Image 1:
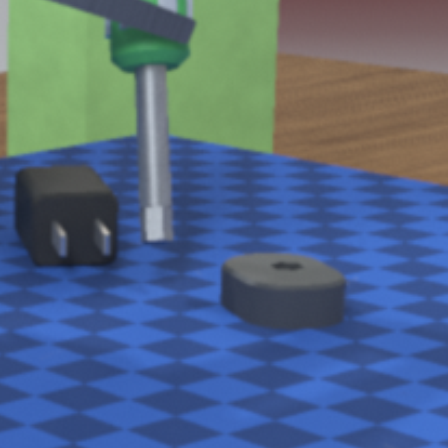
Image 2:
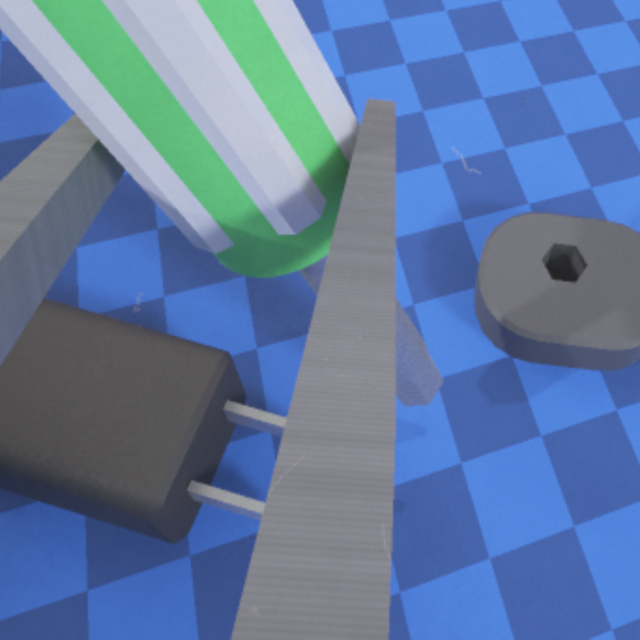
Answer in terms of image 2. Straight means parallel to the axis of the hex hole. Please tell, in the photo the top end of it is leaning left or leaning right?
left
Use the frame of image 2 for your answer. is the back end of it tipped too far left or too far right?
left
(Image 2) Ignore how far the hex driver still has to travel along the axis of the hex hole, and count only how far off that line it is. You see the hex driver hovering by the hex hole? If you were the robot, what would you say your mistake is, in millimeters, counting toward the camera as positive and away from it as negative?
+31.9 mm
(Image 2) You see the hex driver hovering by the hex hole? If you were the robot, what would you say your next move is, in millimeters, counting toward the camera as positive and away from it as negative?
-31.9 mm
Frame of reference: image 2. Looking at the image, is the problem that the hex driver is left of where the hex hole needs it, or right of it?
It's left of it.
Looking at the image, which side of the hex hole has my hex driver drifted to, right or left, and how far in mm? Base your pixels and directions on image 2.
Left, 20.1 mm
